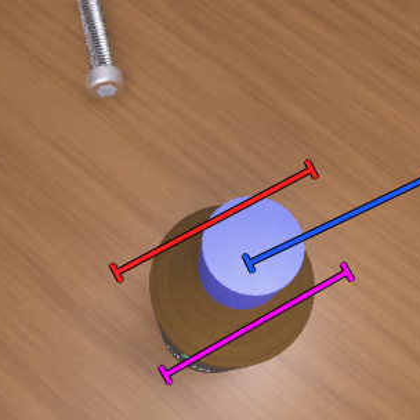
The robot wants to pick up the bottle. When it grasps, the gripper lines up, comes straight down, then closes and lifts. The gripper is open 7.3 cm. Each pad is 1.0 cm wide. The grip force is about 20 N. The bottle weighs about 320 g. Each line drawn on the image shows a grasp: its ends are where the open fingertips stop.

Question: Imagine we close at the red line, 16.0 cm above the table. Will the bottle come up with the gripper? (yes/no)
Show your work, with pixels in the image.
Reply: Open fingertips: (116, 272) and (311, 169)
Way in: clear.
The fingers overlap it by 2.3 cm from their tips.
They meet a corner or a slope.
That's too steep for friction to hold.
Answer: no
